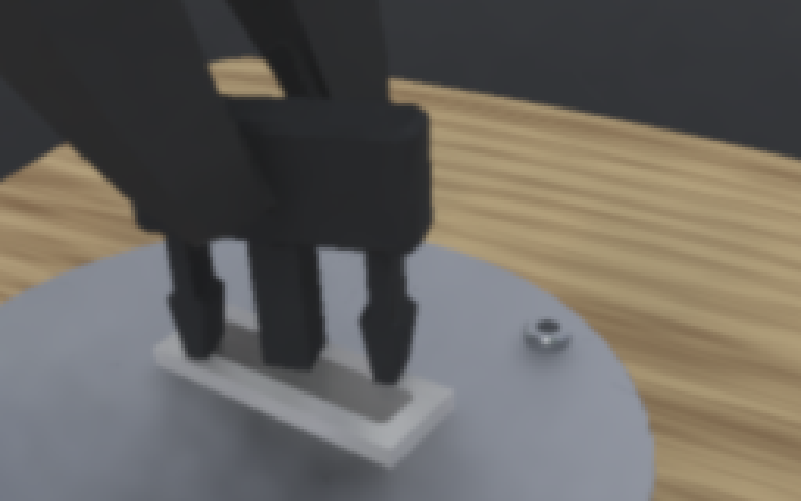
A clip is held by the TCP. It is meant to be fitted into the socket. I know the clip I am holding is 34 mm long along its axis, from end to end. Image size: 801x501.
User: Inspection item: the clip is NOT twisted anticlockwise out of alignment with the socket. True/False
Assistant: False

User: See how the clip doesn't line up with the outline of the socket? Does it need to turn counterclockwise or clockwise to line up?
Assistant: clockwise

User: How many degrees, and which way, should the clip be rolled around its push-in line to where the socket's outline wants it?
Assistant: 19° clockwise.

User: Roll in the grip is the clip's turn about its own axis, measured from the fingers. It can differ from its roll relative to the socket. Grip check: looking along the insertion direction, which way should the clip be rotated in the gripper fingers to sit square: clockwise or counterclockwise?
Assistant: Clockwise

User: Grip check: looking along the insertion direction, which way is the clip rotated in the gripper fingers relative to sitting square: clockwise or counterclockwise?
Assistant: Counterclockwise
